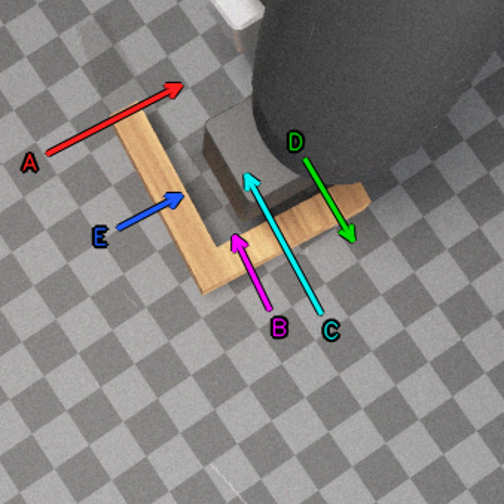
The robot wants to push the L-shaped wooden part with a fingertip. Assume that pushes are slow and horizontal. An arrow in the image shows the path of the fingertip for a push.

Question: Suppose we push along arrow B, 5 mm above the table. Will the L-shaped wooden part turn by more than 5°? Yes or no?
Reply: No
